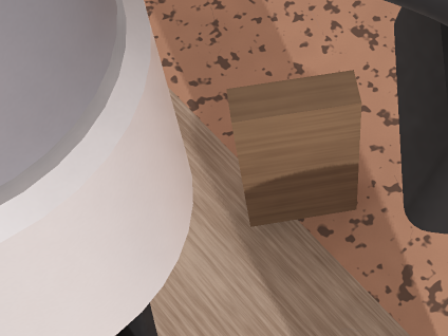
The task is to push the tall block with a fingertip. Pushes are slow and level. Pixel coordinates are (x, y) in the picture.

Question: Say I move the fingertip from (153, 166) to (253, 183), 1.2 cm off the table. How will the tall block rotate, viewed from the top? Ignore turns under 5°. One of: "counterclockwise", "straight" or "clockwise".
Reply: straight
